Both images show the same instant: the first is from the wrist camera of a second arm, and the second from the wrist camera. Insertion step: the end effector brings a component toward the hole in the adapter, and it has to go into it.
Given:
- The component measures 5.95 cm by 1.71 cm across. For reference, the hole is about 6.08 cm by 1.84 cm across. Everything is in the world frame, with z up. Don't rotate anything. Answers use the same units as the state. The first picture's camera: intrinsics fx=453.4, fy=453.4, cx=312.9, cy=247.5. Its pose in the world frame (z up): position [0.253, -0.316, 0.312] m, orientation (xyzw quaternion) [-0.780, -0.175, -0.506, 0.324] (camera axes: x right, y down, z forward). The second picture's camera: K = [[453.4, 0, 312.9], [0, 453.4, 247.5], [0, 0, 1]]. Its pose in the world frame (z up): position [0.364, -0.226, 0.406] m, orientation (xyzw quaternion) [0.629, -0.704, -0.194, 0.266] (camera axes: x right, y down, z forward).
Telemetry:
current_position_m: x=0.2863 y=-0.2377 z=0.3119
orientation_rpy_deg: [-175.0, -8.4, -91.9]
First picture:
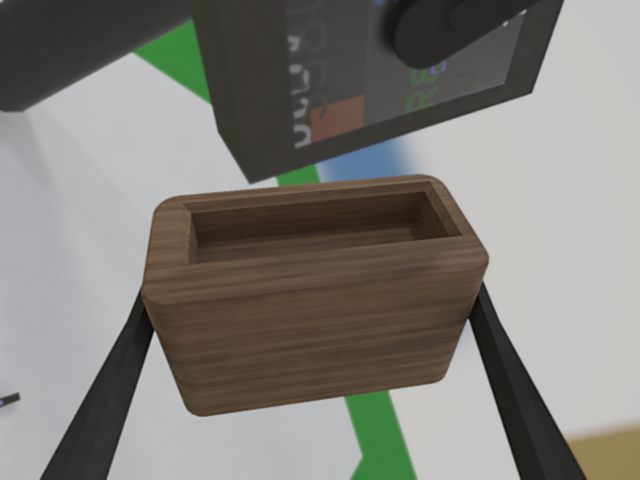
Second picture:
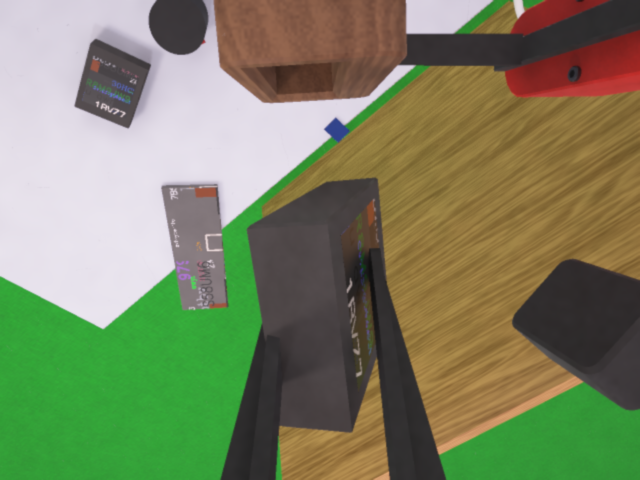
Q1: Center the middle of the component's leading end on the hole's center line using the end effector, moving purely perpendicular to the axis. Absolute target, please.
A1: x=0.2815 y=-0.2341 z=0.3014
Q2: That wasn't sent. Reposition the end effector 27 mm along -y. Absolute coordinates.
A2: x=0.2863 y=-0.2647 z=0.3119
